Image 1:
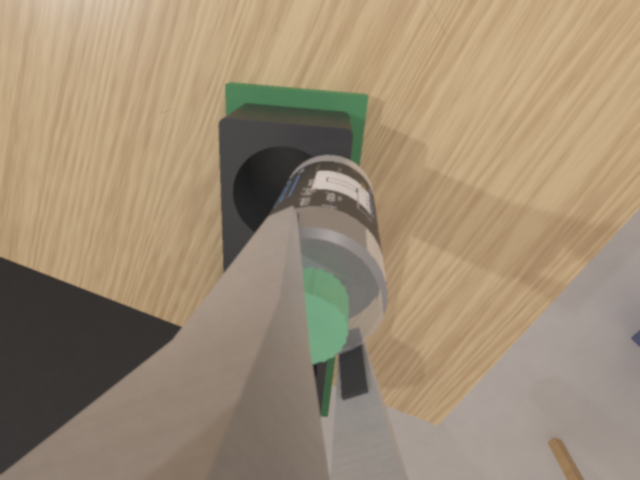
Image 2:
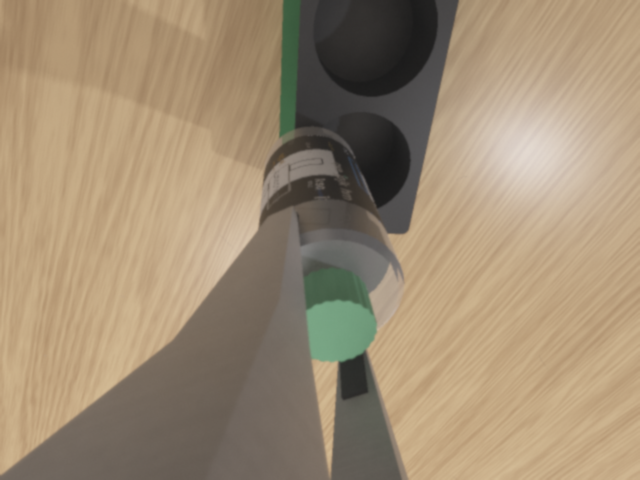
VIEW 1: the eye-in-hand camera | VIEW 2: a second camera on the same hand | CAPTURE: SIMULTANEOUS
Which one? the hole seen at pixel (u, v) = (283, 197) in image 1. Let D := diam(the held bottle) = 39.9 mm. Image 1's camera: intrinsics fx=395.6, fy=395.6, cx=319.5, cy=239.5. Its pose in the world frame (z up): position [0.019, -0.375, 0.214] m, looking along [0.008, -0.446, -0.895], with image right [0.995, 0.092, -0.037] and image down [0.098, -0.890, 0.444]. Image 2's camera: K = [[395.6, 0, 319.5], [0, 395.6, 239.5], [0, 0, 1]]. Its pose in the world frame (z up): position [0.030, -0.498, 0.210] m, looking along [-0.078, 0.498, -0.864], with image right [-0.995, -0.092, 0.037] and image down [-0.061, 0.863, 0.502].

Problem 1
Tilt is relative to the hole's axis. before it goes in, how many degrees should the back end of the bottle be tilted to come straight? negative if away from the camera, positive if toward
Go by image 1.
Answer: -2°

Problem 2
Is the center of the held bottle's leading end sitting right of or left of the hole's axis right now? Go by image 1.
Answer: right

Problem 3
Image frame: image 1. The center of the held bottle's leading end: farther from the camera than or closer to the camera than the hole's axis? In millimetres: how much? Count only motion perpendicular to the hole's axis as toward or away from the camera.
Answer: closer, 5 mm

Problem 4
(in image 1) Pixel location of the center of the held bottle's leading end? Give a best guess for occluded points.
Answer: (329, 198)

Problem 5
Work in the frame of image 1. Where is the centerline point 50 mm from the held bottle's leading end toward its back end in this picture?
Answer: (320, 243)

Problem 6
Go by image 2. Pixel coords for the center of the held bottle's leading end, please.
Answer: (310, 170)

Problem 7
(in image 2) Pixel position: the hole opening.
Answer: (357, 166)

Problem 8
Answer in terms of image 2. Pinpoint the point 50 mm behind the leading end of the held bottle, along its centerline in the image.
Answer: (319, 228)

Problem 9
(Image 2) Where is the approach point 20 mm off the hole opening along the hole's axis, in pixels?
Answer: (363, 183)

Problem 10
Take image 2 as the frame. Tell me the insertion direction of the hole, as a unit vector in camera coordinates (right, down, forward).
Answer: [-0.04, -0.50, 0.86]

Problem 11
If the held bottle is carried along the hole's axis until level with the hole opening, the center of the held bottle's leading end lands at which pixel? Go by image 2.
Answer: (310, 168)

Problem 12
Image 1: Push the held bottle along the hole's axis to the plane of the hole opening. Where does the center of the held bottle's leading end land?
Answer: (329, 196)
